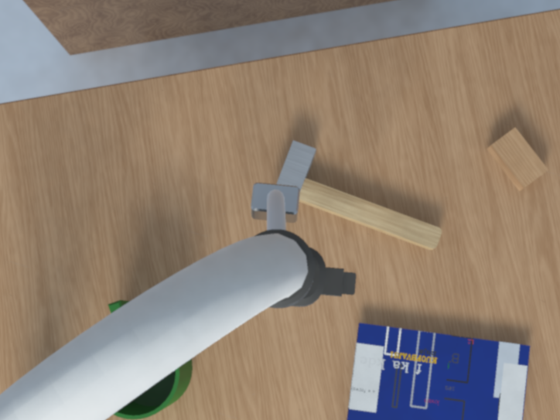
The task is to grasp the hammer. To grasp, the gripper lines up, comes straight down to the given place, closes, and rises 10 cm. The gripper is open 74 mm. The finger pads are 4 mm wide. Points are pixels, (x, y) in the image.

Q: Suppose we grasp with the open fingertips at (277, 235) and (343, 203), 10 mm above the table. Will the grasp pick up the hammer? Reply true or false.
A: false
